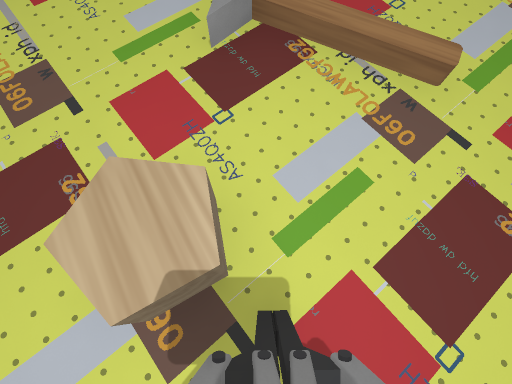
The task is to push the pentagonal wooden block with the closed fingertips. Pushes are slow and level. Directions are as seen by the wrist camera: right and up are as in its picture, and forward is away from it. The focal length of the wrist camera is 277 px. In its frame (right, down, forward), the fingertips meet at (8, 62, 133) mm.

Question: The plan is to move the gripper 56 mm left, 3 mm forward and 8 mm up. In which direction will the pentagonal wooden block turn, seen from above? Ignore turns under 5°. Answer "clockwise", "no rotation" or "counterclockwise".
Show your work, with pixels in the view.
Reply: The push goes from (272, 321) to (159, 301).
In the view, it goes mostly left.
The center of mass is at (154, 237). Projected to the push's height, it's at (163, 243).
The push's line passes below the center of mass.
Pushing left, below the center of mass, turns it clockwise.
Answer: clockwise
